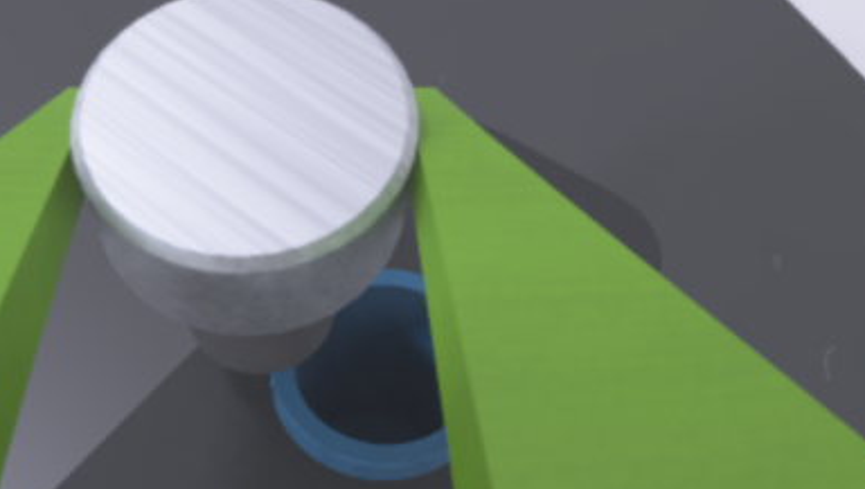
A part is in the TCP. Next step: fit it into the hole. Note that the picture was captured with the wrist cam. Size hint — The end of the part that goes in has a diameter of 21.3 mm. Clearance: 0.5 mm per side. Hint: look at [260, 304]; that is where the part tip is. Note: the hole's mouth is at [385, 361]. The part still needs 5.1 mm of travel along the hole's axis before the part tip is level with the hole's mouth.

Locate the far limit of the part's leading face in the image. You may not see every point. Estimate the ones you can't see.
[264, 239]
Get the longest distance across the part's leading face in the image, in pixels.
148 px
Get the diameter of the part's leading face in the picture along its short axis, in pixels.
133 px
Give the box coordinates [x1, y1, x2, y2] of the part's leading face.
[186, 239, 334, 373]
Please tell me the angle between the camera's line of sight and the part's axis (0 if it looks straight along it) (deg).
24°
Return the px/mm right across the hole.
8.3
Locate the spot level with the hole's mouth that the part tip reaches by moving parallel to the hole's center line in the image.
[262, 326]
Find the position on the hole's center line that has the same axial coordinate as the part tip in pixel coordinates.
[387, 340]
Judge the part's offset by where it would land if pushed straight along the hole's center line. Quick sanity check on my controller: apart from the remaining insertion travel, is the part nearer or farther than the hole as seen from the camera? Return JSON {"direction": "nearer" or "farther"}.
{"direction": "farther"}
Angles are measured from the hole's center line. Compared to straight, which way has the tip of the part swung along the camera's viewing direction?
Away from the camera
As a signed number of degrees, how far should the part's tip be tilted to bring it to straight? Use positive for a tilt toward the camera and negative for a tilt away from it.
+7°
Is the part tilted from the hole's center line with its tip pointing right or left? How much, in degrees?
Left, 1°
